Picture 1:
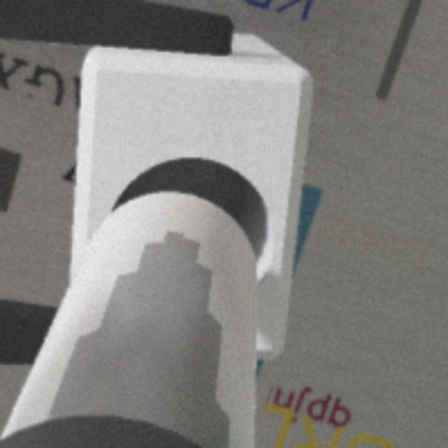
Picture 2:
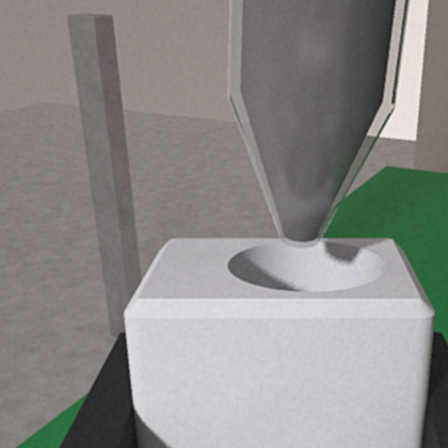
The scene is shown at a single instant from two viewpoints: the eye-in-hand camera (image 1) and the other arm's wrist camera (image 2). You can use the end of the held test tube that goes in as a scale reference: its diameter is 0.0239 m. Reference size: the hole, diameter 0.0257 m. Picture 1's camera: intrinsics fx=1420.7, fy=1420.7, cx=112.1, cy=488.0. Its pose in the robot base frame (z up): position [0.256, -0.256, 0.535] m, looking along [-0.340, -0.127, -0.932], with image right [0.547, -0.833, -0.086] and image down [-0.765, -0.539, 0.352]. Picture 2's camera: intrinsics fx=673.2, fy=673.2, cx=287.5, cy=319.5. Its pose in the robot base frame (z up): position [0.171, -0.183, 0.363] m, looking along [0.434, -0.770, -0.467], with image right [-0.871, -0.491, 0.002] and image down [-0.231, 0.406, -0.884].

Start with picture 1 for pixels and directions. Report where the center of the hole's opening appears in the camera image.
[189, 243]
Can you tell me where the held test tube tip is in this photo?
[178, 240]
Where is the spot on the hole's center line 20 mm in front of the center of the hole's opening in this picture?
[195, 271]
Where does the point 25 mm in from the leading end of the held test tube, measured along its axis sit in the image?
[167, 287]
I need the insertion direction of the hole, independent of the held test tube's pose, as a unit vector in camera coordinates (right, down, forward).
[0.01, -0.36, 0.93]
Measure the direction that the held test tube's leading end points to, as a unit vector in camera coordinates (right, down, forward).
[0.10, -0.41, 0.91]
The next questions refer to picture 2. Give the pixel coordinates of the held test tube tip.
[299, 240]
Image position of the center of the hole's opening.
[306, 263]
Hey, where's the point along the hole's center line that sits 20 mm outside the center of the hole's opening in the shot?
[308, 137]
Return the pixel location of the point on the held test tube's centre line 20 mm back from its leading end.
[310, 110]
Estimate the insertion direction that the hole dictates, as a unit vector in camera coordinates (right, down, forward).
[0.00, 0.92, 0.40]
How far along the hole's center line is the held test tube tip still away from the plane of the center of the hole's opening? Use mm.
4.4 mm
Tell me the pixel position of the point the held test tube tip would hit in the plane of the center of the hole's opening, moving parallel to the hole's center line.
[299, 267]
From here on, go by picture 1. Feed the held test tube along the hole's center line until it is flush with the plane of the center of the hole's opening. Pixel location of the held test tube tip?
[177, 234]
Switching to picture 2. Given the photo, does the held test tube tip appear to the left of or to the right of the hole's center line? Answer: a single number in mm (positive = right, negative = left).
-1.1
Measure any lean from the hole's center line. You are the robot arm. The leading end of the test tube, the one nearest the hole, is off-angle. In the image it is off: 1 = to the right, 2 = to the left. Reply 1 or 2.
2
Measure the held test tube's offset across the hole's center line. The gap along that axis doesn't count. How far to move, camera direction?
1.9 mm away from the camera.
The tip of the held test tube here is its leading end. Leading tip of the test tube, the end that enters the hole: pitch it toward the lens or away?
Toward the lens
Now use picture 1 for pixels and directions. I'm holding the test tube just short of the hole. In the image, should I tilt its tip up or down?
Down
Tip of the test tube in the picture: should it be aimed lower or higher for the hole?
lower
